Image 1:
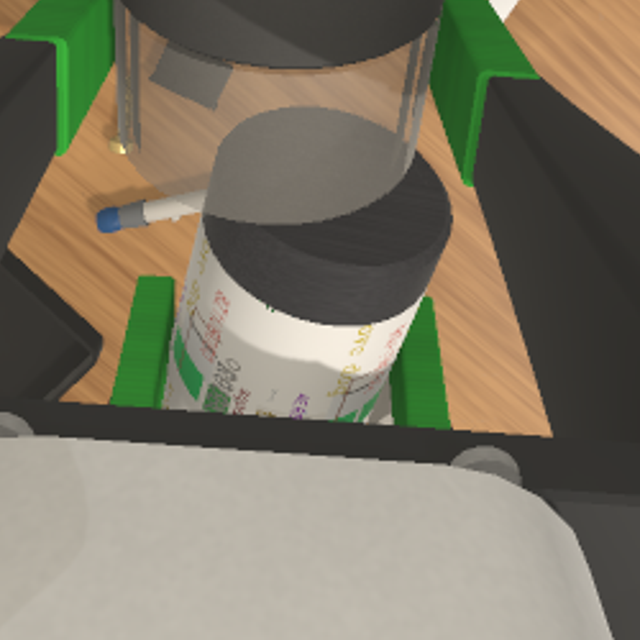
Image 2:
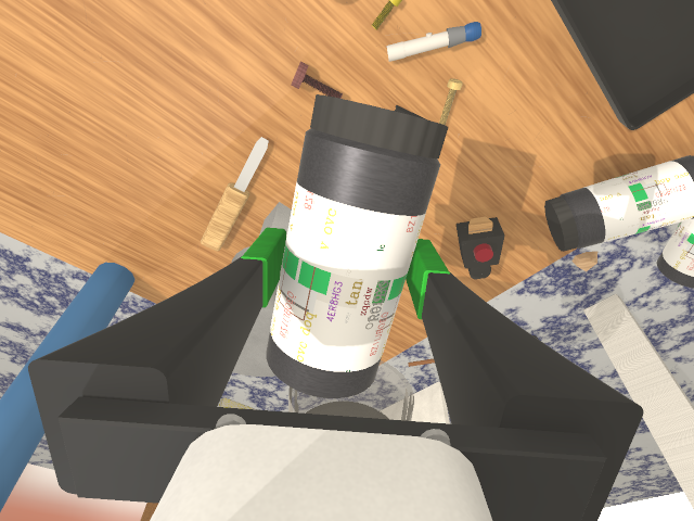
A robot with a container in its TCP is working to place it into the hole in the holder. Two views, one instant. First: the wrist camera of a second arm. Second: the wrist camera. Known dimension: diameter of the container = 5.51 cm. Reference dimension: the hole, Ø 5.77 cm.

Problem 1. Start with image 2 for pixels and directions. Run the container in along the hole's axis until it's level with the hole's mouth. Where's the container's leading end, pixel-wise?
(320, 386)
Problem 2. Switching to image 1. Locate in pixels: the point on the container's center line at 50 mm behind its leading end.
(286, 324)
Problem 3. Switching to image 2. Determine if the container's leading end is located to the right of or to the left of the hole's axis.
left
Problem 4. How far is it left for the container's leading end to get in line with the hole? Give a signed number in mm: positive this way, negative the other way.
-16.2
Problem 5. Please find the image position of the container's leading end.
(321, 361)
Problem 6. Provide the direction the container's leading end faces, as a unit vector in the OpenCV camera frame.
[-0.22, 0.91, 0.34]
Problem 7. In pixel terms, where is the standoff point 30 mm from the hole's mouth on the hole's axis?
(356, 338)
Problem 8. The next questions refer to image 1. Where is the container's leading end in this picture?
(336, 177)
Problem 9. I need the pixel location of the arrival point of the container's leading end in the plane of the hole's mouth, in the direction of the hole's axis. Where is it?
(344, 123)
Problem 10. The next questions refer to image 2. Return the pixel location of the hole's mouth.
(351, 389)
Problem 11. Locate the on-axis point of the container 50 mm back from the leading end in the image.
(343, 270)
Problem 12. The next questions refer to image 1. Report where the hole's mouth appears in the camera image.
(268, 118)
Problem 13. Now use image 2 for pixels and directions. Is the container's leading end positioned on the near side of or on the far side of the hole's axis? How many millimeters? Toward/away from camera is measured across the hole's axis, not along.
far side, 0.3 mm
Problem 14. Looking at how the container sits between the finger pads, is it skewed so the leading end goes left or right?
left
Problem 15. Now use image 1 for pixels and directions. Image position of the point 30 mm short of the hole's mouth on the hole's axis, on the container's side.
(260, 221)
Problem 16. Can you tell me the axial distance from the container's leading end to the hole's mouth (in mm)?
15.2 mm
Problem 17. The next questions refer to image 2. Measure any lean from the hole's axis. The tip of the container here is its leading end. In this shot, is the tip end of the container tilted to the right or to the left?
It's tilted to the left.
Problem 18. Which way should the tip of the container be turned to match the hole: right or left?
Right
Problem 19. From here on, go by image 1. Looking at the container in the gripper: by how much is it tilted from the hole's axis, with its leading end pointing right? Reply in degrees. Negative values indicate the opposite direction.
+9
